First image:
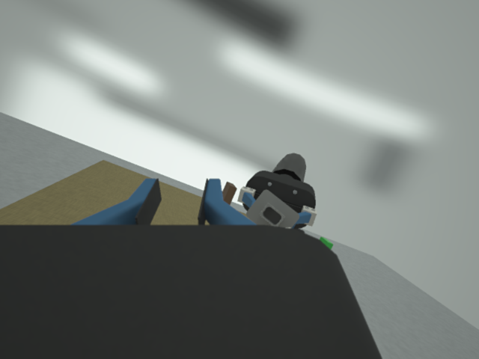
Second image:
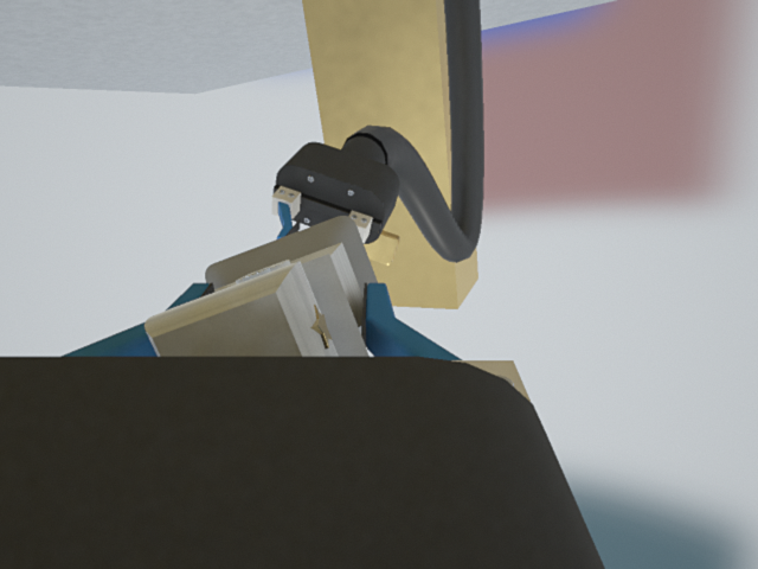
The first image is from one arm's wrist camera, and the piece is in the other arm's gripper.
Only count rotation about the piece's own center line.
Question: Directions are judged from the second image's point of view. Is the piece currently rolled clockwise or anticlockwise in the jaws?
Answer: Anticlockwise

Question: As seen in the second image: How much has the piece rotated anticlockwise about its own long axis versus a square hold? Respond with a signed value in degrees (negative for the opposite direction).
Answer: 20.3

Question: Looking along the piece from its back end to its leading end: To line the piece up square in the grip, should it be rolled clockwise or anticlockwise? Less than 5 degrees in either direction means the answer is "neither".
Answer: Clockwise

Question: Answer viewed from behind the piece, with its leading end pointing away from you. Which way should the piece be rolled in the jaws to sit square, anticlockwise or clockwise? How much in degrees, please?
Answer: 20.3 degrees clockwise
